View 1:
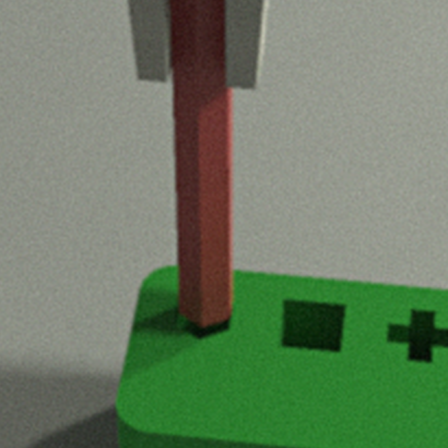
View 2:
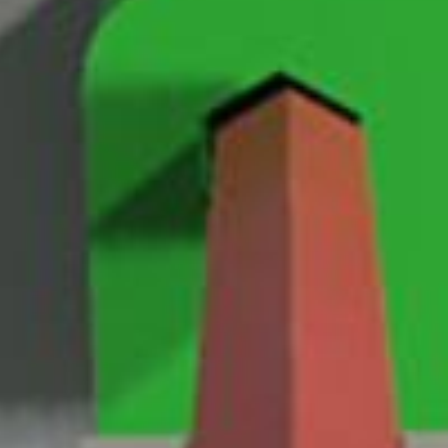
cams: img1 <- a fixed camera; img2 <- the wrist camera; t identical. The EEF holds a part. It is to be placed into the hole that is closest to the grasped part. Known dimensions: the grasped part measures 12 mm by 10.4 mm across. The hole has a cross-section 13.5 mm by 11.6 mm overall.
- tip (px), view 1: (206, 304)
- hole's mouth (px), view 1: (203, 315)
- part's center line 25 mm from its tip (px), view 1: (204, 220)
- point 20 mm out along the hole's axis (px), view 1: (202, 249)
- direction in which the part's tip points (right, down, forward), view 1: [0.01, 0.74, 0.67]
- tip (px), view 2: (289, 171)
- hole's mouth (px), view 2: (280, 160)
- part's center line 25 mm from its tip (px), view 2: (290, 262)
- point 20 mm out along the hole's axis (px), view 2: (281, 229)
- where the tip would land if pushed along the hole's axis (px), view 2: (289, 160)
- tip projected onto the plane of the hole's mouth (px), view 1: (206, 315)
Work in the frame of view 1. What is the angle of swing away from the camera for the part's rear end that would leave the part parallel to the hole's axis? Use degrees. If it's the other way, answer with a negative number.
0
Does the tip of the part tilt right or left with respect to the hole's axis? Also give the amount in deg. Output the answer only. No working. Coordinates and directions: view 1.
0 degrees
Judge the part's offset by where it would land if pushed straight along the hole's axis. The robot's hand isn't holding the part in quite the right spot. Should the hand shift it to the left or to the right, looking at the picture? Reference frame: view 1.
It should shift it to the left.
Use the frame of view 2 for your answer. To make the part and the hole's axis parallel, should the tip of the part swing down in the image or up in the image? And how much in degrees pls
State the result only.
0 degrees
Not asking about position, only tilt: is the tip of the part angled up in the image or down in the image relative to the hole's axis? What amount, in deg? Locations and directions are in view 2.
0 degrees
